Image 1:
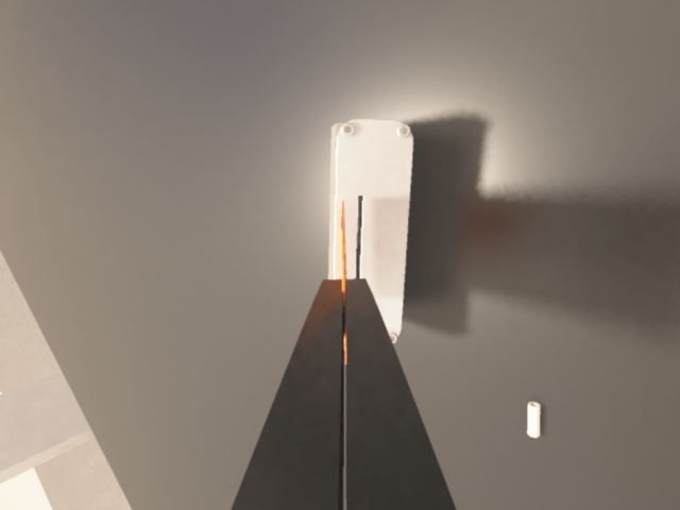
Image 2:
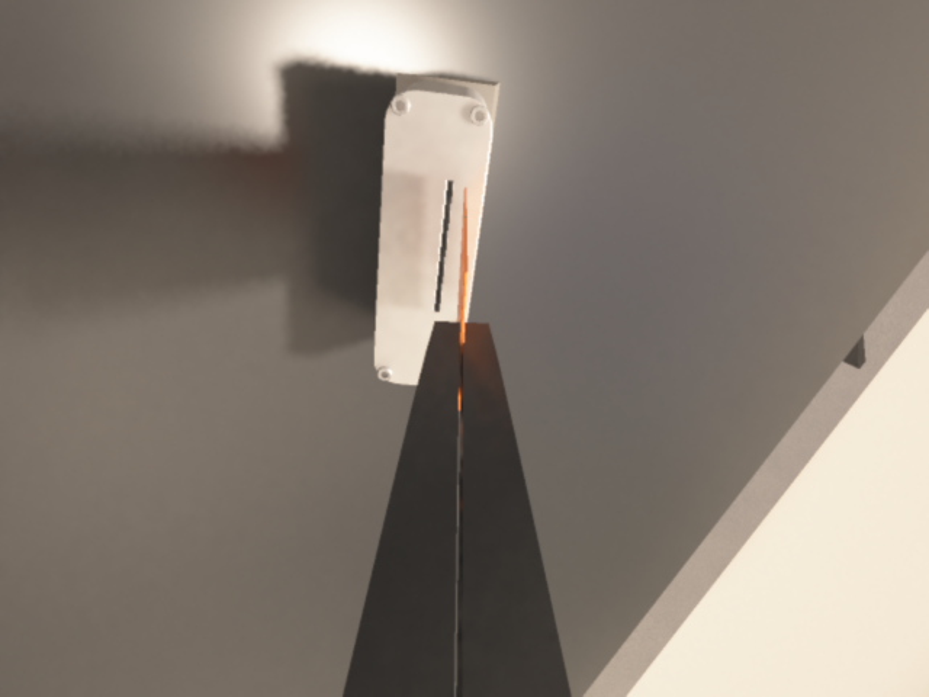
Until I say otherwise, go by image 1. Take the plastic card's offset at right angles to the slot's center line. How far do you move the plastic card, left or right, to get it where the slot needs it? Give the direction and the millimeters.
8 mm right
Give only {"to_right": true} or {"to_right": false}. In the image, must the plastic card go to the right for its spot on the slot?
{"to_right": true}
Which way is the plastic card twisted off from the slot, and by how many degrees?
Counterclockwise, 4°
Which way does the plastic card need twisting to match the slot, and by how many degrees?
Clockwise, 4°
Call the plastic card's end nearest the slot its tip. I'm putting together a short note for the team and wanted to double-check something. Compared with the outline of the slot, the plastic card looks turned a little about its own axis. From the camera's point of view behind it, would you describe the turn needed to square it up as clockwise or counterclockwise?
Clockwise
